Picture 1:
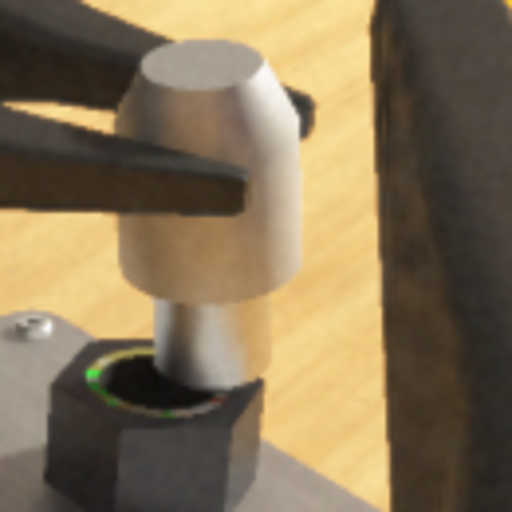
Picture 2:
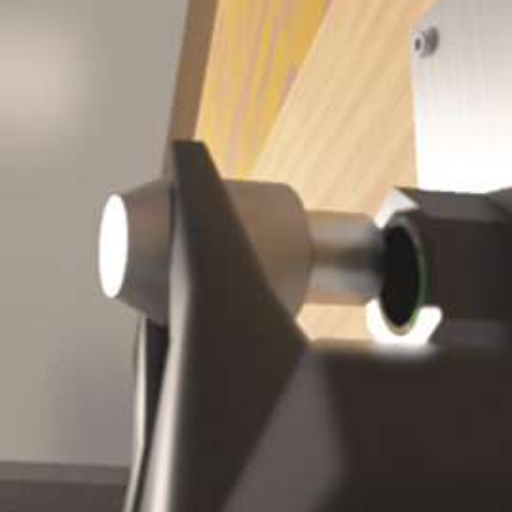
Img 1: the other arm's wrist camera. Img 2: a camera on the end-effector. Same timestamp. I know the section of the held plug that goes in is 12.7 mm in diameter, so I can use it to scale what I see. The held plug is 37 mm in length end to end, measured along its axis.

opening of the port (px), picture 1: [158, 382]
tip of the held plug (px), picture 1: [214, 372]
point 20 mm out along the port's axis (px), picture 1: [173, 213]
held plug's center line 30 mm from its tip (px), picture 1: [204, 124]
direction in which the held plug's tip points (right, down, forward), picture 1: [0.07, 0.89, 0.45]
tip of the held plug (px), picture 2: [373, 260]
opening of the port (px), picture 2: [397, 275]
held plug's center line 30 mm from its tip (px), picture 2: [163, 248]
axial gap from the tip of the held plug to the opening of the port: 0.08 cm
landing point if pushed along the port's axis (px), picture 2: [378, 260]
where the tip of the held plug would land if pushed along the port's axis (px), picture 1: [213, 379]
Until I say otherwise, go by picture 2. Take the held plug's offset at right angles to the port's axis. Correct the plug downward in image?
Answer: Yes
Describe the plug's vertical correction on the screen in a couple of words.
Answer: Move it down
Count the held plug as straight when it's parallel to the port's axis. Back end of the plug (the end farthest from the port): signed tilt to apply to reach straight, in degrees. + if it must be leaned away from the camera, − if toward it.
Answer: 8.0°
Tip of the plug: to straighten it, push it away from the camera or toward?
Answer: Toward
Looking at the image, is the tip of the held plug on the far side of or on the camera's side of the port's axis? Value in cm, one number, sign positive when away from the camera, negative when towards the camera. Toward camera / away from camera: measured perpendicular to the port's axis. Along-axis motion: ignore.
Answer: +0.59
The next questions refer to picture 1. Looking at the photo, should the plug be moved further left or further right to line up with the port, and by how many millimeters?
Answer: Further left, 5.9 mm
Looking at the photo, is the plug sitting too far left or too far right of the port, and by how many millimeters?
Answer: Too far right, 5.9 mm
